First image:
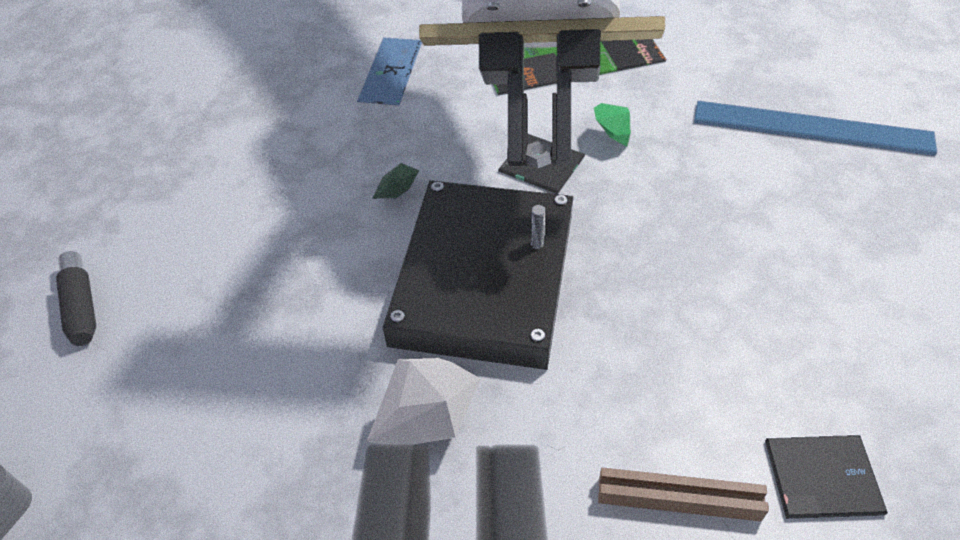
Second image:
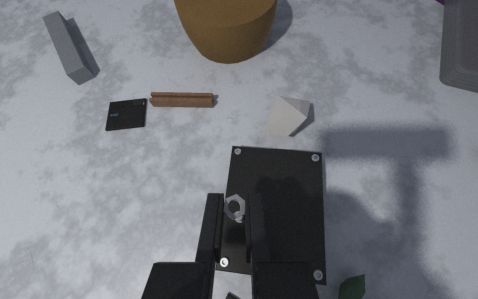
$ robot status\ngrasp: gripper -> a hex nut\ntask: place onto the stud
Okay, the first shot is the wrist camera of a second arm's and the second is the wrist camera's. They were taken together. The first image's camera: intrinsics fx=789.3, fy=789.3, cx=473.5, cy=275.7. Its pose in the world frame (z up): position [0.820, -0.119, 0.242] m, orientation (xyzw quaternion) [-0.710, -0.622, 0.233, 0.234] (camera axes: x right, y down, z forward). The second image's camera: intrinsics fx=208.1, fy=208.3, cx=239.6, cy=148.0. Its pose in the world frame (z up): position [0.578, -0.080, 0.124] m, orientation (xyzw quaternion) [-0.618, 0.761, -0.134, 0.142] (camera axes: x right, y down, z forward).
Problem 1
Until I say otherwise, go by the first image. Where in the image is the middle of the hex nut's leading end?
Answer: (540, 158)

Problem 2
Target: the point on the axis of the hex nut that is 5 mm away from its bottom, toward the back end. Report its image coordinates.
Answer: (538, 149)

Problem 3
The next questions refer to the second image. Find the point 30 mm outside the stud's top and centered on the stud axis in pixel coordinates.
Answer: (234, 210)

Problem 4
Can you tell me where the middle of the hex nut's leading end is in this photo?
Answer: (234, 207)

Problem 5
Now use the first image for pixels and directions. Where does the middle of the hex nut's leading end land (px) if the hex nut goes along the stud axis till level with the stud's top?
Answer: (538, 212)

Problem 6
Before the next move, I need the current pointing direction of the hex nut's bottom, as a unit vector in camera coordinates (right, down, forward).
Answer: [0.19, 0.62, 0.76]

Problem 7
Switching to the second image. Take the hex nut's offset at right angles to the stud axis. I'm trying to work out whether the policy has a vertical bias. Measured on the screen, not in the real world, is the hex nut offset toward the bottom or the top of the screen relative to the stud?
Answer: Top

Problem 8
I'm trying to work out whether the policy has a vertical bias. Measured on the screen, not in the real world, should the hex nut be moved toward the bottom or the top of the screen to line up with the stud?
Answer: Bottom

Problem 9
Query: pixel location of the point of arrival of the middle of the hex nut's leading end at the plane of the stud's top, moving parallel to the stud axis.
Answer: (238, 213)

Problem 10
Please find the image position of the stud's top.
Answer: (238, 216)

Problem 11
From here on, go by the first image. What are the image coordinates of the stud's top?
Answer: (538, 209)

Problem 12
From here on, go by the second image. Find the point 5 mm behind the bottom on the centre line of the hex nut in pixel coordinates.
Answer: (234, 206)

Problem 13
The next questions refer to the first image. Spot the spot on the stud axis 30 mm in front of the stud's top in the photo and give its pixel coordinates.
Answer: (540, 158)

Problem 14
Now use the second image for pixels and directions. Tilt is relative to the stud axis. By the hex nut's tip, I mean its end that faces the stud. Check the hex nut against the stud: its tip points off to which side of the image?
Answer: Left

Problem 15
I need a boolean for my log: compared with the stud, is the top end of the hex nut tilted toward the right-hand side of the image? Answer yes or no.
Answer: yes
